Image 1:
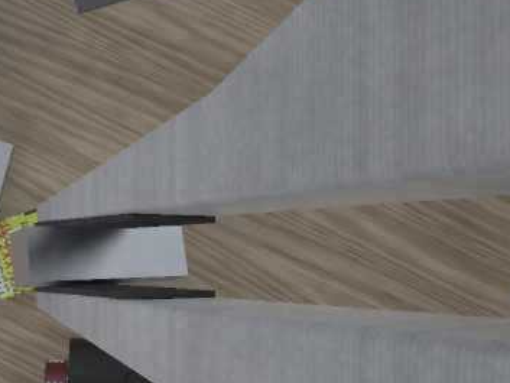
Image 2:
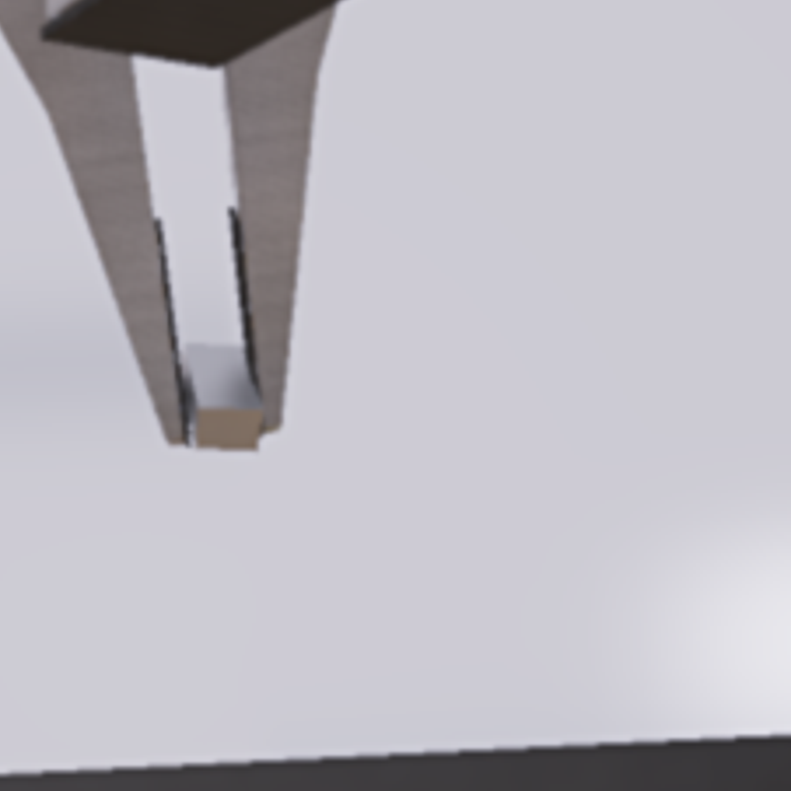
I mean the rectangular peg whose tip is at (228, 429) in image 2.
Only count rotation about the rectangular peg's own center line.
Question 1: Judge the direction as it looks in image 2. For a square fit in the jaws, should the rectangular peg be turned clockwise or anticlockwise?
anticlockwise
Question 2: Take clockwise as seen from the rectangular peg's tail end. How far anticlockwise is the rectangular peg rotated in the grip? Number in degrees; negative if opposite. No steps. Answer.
11
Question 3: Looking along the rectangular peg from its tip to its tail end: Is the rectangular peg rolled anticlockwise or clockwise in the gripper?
clockwise
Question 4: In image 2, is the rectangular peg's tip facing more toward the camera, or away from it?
toward
